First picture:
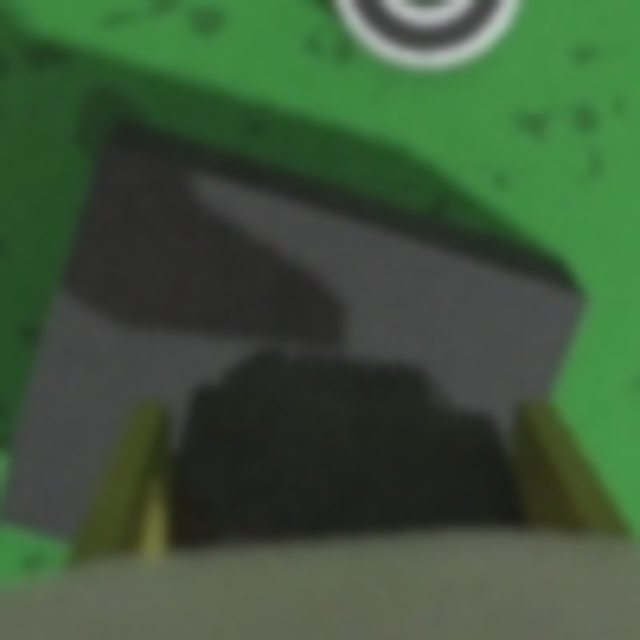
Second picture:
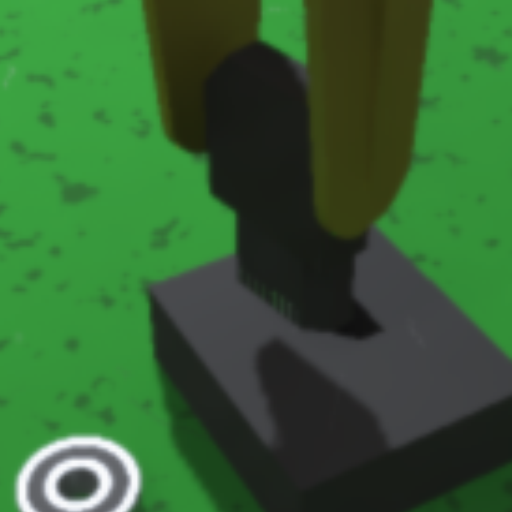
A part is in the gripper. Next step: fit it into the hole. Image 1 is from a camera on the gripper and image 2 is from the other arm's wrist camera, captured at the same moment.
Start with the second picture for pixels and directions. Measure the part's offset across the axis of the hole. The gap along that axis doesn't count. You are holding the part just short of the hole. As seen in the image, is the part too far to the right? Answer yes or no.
No
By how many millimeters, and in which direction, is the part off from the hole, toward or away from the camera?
9.1 mm toward the camera
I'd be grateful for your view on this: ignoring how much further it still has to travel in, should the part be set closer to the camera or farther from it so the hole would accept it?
farther
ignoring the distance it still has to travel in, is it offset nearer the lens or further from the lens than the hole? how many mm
nearer the lens, 9.1 mm
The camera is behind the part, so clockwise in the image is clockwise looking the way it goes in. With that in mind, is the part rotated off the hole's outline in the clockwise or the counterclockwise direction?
It's rotated off in the counterclockwise direction.
